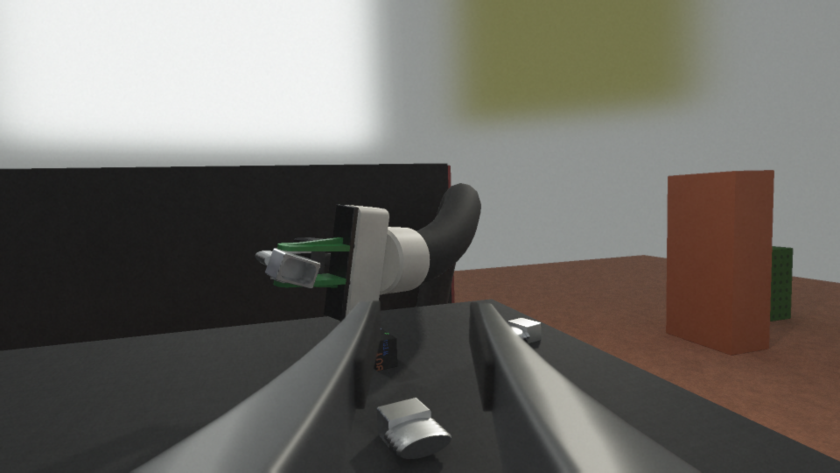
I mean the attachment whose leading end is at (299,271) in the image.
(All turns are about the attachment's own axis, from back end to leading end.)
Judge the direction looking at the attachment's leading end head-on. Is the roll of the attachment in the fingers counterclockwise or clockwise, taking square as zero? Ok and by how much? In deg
14° clockwise
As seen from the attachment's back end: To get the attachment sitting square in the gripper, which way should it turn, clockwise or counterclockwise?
Clockwise
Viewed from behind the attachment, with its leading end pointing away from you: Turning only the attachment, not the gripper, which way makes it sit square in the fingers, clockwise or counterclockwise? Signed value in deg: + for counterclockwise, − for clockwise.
-14
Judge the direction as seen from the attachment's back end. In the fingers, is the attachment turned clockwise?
No
